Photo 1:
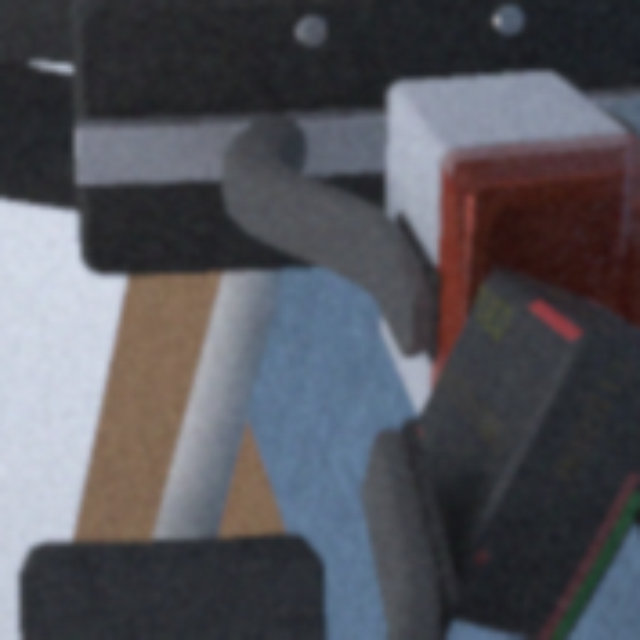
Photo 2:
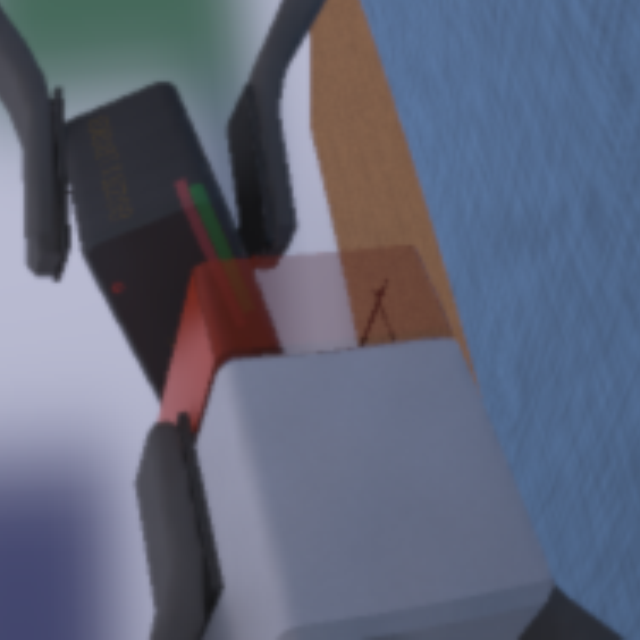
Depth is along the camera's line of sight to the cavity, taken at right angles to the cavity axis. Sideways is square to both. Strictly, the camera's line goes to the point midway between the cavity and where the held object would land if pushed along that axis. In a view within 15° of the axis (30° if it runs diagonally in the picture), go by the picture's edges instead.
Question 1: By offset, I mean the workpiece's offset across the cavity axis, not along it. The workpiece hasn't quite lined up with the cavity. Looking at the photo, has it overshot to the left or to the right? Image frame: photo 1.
It has overshot to the left.

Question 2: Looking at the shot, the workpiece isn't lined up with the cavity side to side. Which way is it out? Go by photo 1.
Left

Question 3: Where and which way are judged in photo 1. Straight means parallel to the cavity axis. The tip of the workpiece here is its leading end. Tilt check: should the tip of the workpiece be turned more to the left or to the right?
right

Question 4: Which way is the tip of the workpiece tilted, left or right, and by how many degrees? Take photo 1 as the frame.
Left, 6.2 degrees

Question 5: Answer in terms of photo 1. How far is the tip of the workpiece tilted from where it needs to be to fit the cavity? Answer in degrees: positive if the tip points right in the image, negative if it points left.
-6.2°

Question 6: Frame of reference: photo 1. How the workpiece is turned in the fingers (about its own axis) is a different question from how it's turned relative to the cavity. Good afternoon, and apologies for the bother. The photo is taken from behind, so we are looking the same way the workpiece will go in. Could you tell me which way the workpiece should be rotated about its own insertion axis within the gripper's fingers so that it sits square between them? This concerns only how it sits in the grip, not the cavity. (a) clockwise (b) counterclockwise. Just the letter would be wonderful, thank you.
b

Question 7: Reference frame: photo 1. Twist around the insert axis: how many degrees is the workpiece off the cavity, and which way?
26.0°, clockwise

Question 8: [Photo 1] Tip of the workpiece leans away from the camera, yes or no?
Yes

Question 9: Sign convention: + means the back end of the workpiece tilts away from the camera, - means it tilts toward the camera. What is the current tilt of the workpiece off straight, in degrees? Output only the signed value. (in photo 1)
-7.5
